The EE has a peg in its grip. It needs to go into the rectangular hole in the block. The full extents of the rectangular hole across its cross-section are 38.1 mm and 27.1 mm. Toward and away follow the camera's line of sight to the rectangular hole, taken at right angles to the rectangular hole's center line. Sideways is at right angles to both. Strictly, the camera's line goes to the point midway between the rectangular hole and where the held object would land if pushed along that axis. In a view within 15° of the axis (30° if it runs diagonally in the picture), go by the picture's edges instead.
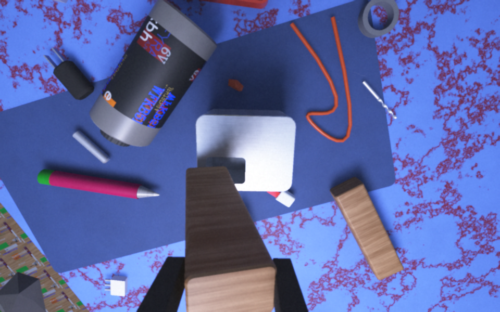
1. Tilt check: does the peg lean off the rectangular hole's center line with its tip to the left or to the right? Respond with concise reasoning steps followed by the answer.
Tip at (207, 180)
50 mm back along its center line: (212, 203)
If it were straight, that would be at (196, 204)
The difference has a component of 14.8 px to the right
At about 1.38 px/mm, that's 14.8 / 1.38 = 10.7 mm
Its back end leans asin(10.7 / 50) = 12° that way, so its tip points to the left
=> left

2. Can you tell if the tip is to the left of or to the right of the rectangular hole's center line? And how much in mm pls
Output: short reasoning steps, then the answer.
Tip at (207, 180), rectangular hole at (225, 170)
Gap along the axis ≈ 11.8 mm
Pushed straight in, it lands at (208, 175)
Its miss has a component of 14.2 px to the left
Scale that way ≈ 1.04 px/mm
Offset = 14.2 / 1.04 = 13.7 mm
=> left, 13.7 mm

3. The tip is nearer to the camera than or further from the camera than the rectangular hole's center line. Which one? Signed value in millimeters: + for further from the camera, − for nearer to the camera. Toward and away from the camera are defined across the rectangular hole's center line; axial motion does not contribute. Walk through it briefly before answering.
Tip at (207, 180), rectangular hole at (225, 170)
Gap along the axis ≈ 11.8 mm
Pushed straight in, it lands at (208, 175)
Its miss has a component of 10.4 px further from the camera
Scale that way ≈ 0.98 px/mm
Offset = 10.4 / 0.98 = 10.6 mm
=> +10.6
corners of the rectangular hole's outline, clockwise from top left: (205, 156), (246, 157), (245, 184), (206, 183)
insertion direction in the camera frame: [-0.01, -0.26, 0.97]
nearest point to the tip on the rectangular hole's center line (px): (224, 174)
